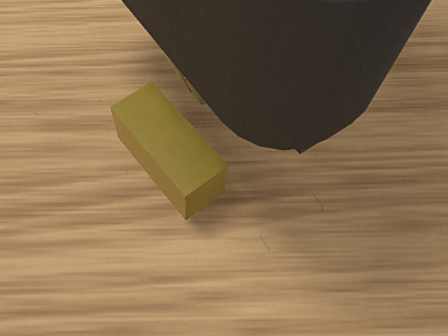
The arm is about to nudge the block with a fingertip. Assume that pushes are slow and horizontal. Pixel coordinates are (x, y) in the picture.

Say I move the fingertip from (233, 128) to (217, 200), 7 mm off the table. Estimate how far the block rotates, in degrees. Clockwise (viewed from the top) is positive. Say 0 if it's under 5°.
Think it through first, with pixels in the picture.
In the picture, it goes mostly down.
The center of mass is at (168, 150). Projected to the push's height, it's at (168, 156).
The push's line passes right of the center of mass.
Pushing down, right of the center of mass, turns it clockwise.
Answer: 31
